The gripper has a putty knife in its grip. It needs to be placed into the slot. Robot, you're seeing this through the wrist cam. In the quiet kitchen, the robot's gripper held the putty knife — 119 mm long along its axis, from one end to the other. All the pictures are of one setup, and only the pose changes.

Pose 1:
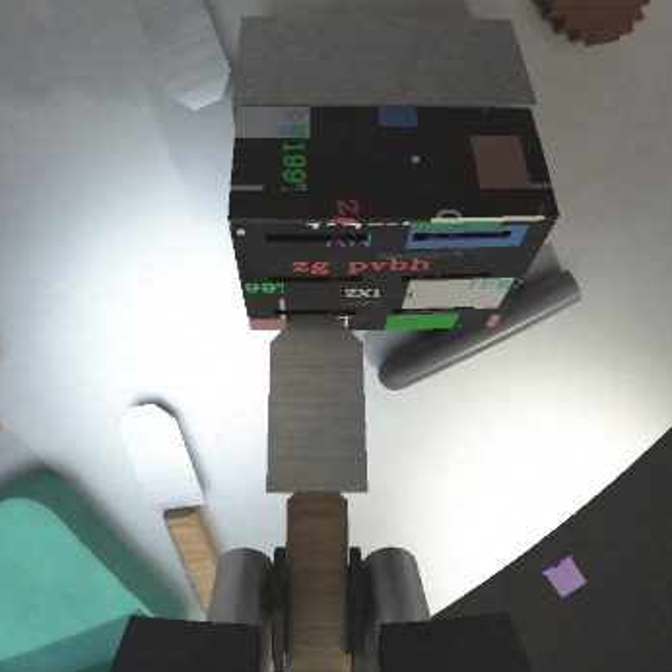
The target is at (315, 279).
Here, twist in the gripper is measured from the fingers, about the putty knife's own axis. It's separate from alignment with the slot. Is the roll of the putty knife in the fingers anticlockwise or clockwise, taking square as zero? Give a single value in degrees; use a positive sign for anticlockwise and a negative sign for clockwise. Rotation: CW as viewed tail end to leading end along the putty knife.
0
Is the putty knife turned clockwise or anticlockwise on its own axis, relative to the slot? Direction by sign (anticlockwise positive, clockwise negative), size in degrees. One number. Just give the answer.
0
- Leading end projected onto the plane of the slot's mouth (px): (315, 279)
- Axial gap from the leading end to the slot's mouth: 0.0109 m

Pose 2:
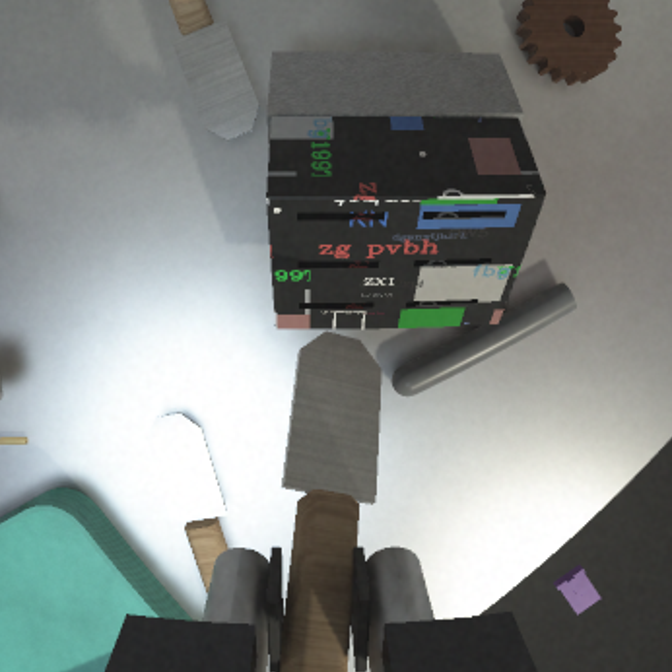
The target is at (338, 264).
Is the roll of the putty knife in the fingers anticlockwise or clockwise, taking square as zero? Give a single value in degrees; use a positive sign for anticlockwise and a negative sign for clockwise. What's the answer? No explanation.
-20
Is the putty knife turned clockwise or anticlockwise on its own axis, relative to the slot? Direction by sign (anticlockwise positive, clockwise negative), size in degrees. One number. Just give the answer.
-20
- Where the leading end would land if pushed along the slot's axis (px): (339, 258)
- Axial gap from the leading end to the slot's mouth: 0.0280 m

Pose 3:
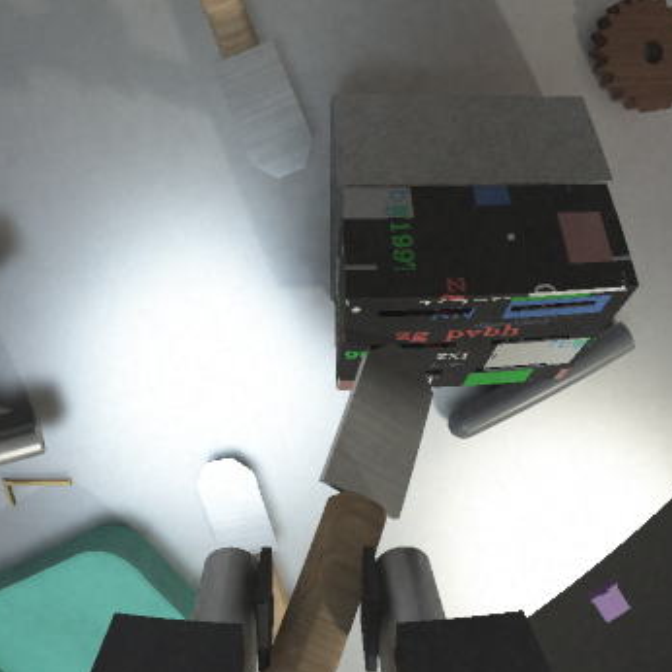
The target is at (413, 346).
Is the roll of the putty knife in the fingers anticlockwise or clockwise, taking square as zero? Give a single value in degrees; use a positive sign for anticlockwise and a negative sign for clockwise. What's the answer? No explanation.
-33
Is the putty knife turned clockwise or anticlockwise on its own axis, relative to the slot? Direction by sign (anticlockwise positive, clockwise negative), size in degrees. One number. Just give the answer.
-31
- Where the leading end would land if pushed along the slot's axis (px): (404, 340)
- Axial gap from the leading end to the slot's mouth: 0.0035 m

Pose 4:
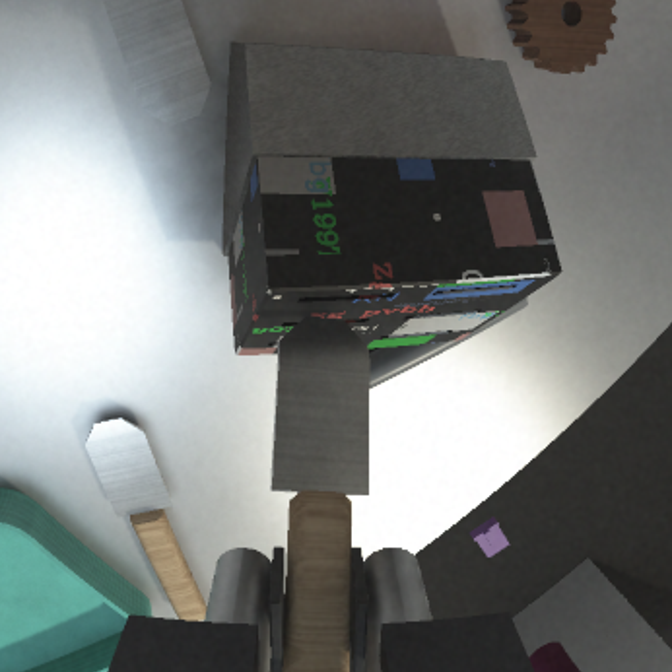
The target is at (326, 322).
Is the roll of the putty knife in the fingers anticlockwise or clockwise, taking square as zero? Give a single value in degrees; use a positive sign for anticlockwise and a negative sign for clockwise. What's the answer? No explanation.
-12
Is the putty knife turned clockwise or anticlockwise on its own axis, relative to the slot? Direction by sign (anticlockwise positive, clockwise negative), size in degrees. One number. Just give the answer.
0
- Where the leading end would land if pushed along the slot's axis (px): (324, 314)
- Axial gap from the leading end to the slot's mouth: 0.0011 m

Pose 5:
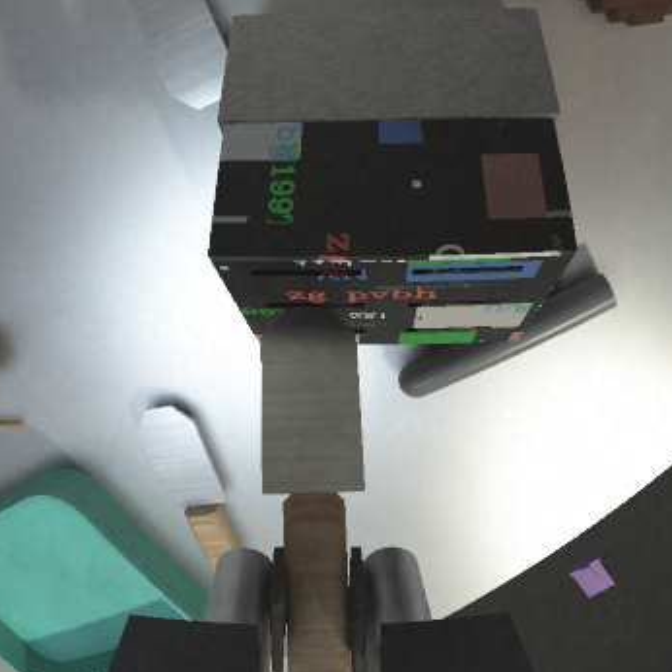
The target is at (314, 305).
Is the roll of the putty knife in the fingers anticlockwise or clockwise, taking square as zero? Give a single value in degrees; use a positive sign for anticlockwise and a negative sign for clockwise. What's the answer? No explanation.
0
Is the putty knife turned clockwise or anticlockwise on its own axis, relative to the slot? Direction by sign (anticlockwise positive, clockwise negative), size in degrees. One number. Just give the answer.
-5
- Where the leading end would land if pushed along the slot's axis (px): (307, 305)
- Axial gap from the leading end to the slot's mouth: 0.0005 m

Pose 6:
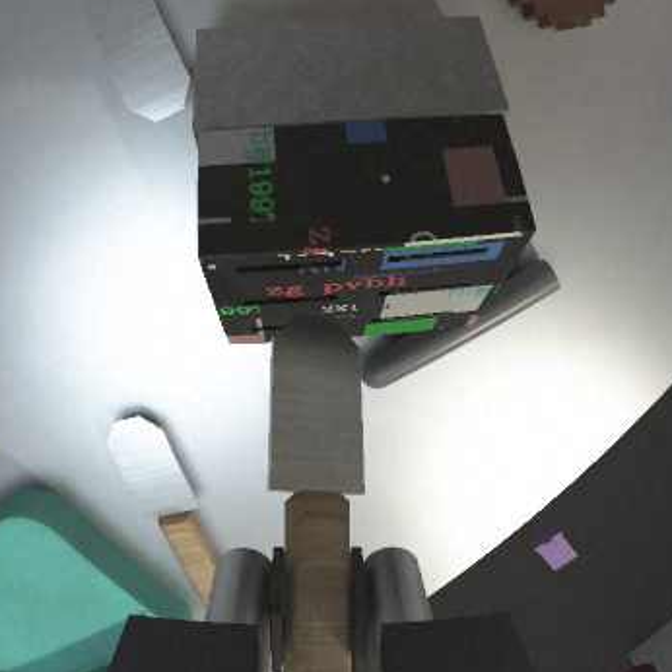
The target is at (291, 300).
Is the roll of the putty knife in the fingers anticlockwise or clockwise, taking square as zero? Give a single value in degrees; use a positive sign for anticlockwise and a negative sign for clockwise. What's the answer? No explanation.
-20
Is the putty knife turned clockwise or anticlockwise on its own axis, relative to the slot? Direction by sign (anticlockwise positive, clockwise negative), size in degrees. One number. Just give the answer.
-20
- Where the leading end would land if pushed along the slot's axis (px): (314, 297)
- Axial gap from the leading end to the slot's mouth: 0.0053 m

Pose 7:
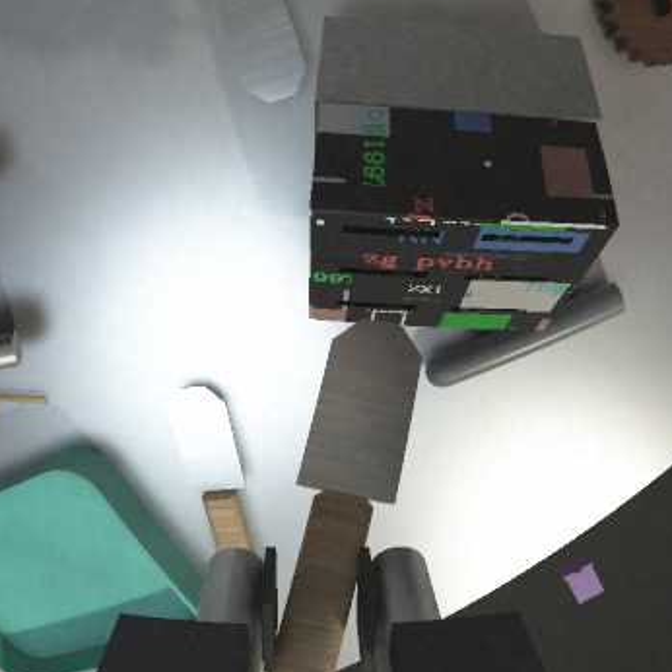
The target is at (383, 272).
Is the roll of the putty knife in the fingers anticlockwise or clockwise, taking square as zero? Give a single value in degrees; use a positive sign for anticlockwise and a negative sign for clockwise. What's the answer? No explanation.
0
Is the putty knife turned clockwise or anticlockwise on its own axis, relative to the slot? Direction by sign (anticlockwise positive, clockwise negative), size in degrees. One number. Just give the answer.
0
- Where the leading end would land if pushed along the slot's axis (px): (384, 264)
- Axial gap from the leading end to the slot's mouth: 0.0174 m

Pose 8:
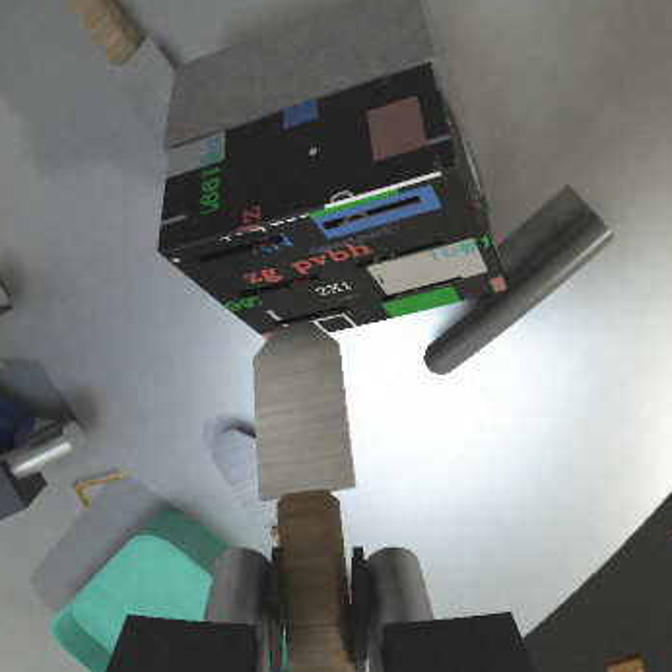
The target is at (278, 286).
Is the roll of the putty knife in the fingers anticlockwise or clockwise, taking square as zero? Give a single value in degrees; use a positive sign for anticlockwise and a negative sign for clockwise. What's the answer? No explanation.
18
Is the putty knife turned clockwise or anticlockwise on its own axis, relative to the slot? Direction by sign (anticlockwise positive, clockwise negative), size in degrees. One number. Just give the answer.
-6
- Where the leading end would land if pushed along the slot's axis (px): (292, 281)
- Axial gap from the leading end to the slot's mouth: 0.0136 m
